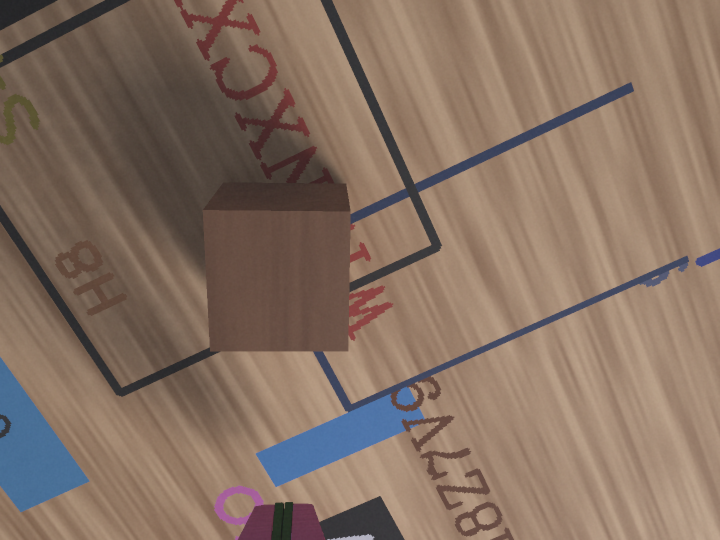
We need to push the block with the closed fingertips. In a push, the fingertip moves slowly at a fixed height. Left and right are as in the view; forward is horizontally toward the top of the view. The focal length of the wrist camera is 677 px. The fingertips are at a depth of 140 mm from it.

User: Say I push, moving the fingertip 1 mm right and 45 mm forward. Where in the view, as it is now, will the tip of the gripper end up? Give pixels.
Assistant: (284, 314)

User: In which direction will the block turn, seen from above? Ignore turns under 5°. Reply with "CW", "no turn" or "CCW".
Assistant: no turn
